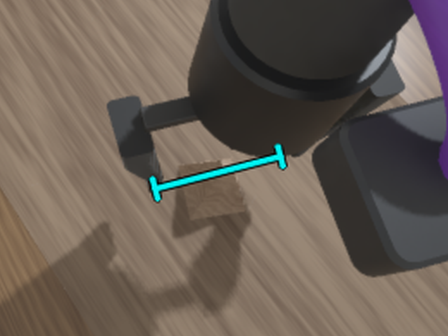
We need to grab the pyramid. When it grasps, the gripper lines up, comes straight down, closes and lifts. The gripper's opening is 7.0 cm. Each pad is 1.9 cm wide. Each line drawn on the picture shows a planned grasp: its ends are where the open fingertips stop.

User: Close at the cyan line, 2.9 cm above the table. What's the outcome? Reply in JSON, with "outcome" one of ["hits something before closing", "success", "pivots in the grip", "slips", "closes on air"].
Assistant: {"outcome": "success"}
